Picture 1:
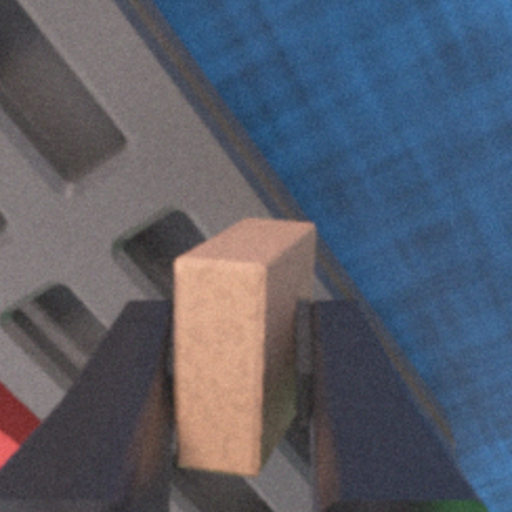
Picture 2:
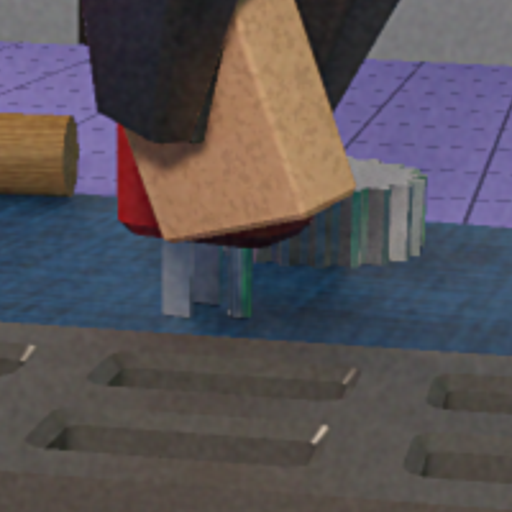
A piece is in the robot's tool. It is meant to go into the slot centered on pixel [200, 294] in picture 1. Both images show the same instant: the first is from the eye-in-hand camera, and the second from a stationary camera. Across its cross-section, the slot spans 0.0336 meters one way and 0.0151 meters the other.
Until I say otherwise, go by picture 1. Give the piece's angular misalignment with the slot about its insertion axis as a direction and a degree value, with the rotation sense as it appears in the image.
clockwise 34 deg
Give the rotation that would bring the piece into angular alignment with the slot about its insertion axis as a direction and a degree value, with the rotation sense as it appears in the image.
anticlockwise 34 deg
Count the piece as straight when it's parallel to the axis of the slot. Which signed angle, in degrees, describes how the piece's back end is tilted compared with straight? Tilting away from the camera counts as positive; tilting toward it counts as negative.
-15°
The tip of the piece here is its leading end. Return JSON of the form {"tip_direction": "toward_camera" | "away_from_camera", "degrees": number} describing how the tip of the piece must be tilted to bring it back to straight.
{"tip_direction": "toward_camera", "degrees": 15}
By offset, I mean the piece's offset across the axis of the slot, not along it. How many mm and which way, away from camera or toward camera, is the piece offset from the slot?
11.0 mm toward the camera.
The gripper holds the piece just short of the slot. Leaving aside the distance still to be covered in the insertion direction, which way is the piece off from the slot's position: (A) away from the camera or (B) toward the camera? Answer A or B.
B
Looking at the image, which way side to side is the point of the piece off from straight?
Right
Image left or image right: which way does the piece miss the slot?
Image right
